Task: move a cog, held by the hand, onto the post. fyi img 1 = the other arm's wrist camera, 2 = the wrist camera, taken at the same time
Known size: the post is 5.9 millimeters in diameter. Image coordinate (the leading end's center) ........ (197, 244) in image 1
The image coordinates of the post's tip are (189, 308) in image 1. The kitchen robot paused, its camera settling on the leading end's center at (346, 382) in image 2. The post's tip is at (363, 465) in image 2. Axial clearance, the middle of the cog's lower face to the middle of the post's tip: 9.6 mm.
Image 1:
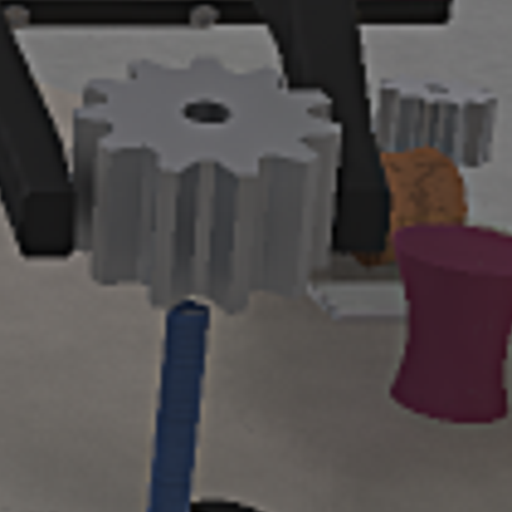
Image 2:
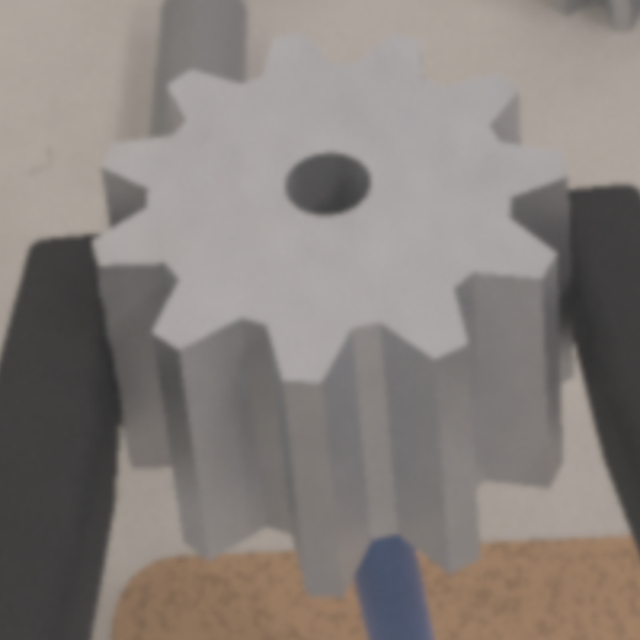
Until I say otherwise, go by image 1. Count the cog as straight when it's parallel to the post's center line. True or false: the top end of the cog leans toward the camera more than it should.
True
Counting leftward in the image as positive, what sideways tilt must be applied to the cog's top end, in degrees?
-2°
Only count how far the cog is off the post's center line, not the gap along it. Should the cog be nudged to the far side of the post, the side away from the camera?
Yes
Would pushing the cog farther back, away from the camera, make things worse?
No
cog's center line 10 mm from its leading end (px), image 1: (202, 179)
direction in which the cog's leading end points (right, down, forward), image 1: [-0.03, 0.93, 0.37]
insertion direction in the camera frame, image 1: [-0.08, 0.98, 0.18]
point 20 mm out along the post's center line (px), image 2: (331, 320)
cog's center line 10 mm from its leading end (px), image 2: (337, 285)
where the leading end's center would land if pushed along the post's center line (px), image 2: (361, 449)
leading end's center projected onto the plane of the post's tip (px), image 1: (191, 311)
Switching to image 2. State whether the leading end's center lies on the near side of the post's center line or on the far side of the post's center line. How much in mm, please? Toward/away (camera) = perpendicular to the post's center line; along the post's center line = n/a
1.3 mm to the far side
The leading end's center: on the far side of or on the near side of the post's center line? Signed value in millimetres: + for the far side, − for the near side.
1.3
